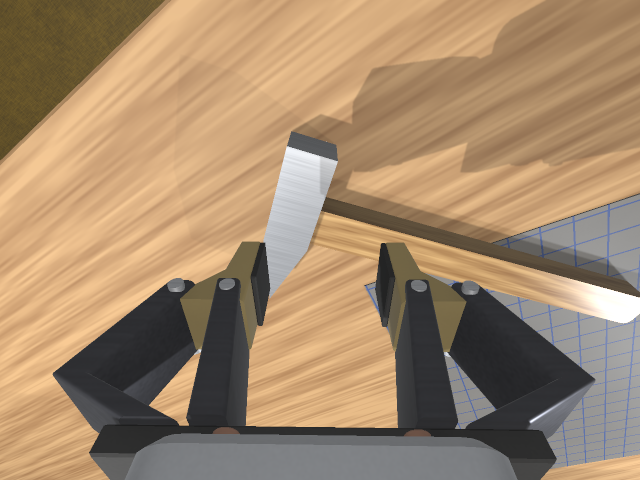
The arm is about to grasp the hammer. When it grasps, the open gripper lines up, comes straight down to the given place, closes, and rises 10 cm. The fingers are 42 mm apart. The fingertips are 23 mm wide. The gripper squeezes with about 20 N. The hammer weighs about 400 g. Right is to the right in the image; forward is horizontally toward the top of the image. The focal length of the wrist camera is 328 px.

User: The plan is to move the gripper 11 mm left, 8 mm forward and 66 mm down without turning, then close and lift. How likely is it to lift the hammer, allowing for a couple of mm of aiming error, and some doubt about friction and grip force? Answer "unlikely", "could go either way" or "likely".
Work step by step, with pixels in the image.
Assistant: Open fingertips: (263, 178) and (342, 178)
Their height above the table: 7 mm
Way in: clear.
The fingers overlap it by 17 mm from their tips.
Width at the pads: 31 mm
Once gripped, the pads press on it head-on.
Weight: about 400 g
Center of mass: (322, 218), 24 mm horizontally from the middle of where it's gripped
The pads can hold that.
Answer: likely

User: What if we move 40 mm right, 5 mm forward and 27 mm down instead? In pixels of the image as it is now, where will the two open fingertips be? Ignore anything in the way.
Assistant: (365, 219) and (460, 220)

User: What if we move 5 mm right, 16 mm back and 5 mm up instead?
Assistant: (282, 306) and (387, 307)

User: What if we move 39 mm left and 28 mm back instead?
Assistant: (184, 317) and (281, 317)

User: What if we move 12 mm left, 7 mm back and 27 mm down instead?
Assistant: (252, 242) and (342, 243)
